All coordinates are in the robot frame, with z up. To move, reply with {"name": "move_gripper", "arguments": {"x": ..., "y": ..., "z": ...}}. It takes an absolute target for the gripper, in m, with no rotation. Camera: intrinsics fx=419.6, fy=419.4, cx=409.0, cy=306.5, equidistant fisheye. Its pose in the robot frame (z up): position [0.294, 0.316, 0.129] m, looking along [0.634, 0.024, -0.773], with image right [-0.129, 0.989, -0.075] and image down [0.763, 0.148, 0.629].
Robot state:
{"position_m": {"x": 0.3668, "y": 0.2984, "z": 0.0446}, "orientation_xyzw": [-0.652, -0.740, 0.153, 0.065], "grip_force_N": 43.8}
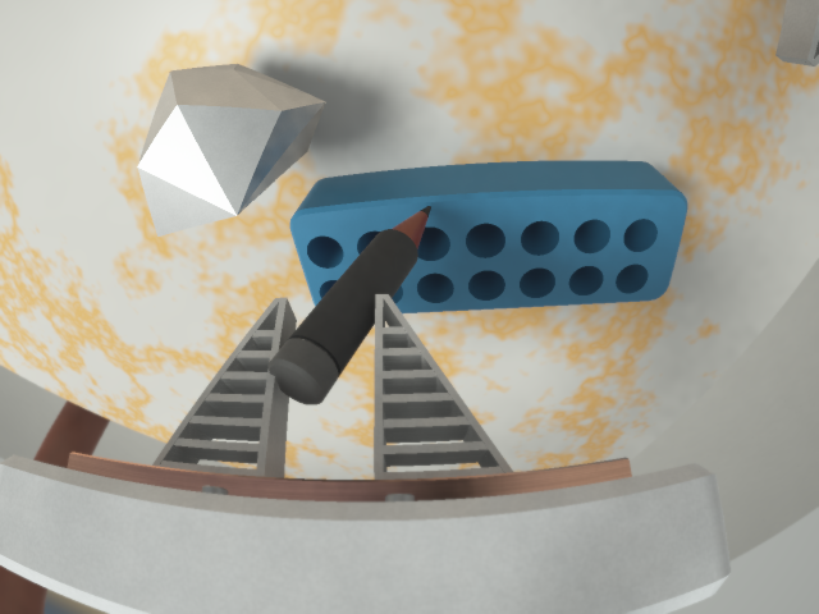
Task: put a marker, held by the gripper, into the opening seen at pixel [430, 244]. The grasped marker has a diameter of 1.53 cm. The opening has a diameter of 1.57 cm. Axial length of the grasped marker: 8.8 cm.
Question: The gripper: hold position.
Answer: {"name": "move_gripper", "arguments": {"x": 0.3668, "y": 0.2984, "z": 0.0446}}
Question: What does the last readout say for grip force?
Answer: 43.8 N
